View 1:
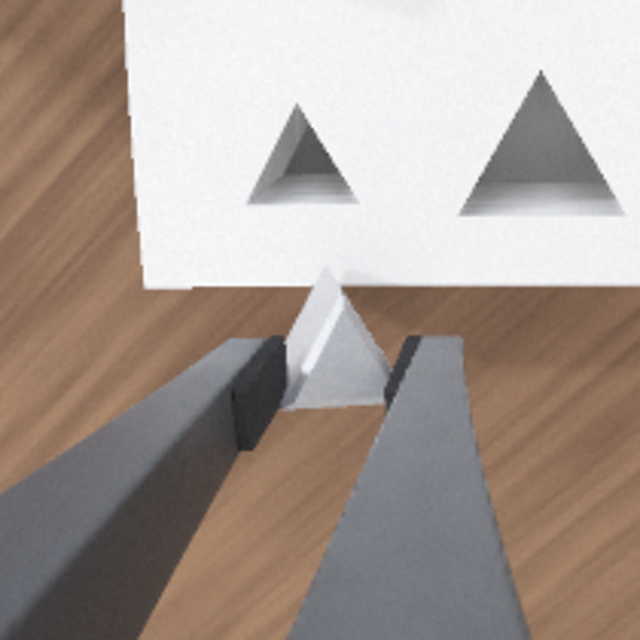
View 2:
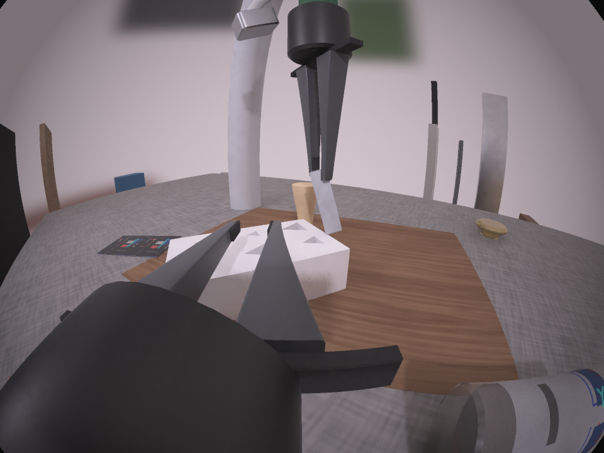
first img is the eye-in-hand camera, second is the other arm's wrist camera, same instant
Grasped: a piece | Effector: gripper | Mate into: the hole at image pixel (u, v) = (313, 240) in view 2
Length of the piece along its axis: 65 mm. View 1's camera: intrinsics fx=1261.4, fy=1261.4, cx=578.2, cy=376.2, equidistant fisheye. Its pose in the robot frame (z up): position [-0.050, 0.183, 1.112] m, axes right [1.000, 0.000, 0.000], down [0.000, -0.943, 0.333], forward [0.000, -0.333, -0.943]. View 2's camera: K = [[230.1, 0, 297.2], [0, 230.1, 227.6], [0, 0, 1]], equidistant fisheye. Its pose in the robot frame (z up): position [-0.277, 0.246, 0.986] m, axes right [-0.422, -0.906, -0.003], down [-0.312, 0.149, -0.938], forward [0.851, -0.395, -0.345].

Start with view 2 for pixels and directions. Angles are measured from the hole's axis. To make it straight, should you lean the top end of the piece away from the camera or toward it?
toward
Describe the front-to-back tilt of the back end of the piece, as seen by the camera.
Leaning away from the camera
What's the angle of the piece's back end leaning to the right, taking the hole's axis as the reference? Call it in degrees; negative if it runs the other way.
-16
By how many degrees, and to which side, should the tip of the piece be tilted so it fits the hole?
16° to the left
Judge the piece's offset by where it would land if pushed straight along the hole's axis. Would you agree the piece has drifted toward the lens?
No
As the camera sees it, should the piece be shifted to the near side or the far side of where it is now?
the near side
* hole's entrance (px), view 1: (300, 170)
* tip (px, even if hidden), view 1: (327, 318)
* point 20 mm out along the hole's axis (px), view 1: (273, 193)
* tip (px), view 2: (333, 232)
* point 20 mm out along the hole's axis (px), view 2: (314, 221)
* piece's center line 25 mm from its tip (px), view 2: (328, 208)
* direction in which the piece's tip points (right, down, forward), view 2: [0.27, 0.94, 0.21]
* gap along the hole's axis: 3 mm
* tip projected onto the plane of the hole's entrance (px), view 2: (333, 234)
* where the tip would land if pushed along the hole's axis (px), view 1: (330, 314)
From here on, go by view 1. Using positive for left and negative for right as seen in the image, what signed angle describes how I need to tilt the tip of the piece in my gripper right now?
-13°
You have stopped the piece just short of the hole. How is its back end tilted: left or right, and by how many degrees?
Right, 13°
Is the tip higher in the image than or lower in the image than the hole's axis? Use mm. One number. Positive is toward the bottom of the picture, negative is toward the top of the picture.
+26
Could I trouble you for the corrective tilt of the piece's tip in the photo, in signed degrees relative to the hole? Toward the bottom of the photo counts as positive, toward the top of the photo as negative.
-11°
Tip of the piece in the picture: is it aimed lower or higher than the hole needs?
lower
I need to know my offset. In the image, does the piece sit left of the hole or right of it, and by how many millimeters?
Right of it, 4 mm
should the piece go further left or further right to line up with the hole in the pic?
further left
